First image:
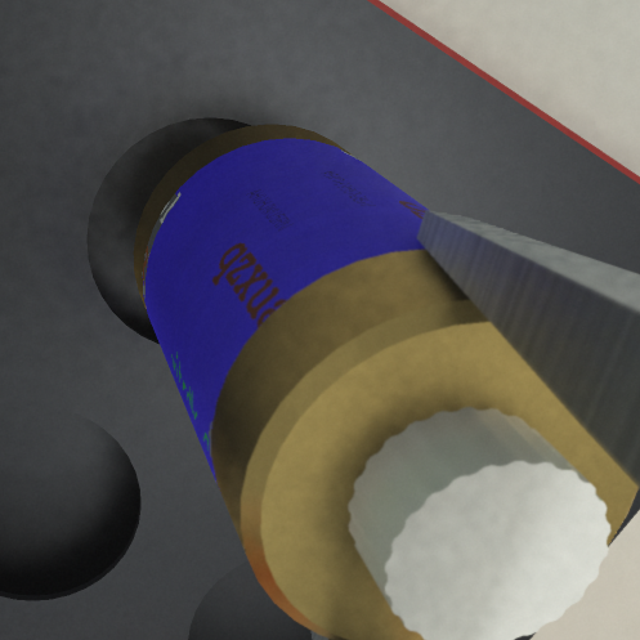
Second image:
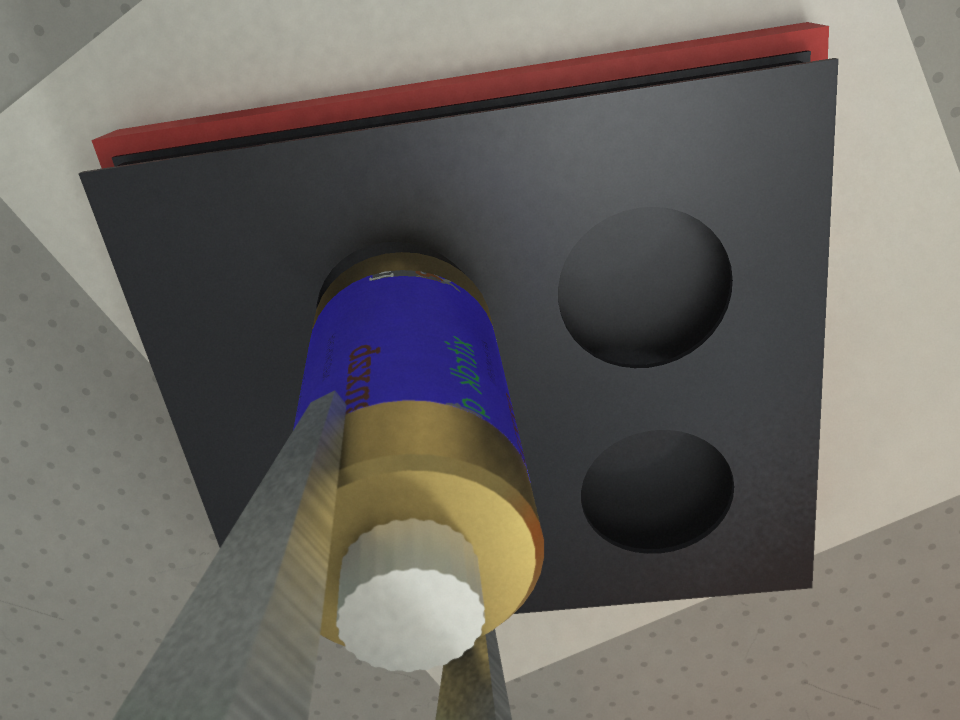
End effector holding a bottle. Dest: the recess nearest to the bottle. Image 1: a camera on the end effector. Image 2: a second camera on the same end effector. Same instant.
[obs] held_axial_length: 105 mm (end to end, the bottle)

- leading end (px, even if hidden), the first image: (255, 247)
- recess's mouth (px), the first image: (204, 238)
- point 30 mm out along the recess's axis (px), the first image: (228, 268)
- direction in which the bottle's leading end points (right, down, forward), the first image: [-0.08, -0.44, 0.89]
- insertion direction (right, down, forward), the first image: [-0.02, -0.32, 0.95]
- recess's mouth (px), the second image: (399, 322)
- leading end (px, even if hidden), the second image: (403, 331)
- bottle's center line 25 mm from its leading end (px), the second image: (404, 377)
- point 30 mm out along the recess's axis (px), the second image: (386, 365)
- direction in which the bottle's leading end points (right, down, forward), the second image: [-0.10, -0.50, 0.86]
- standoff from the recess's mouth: 20.7 mm
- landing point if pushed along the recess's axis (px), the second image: (411, 304)
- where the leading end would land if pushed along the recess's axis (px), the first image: (236, 228)
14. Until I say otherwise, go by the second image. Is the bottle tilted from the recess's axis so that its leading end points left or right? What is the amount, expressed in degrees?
8 degrees left
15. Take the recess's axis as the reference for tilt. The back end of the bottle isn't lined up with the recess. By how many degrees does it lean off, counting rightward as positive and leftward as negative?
+8°
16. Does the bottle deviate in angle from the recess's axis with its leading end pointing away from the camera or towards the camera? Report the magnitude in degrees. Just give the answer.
1 degree towards
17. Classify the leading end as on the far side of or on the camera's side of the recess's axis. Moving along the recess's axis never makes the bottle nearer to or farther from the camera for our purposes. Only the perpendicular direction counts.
camera's side
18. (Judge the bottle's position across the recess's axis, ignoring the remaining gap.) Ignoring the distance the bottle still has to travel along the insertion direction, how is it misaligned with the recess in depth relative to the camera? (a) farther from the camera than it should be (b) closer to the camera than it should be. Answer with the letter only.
b
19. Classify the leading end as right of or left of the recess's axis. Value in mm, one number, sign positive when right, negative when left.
2.0
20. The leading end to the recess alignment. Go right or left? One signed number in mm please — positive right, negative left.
-2.0
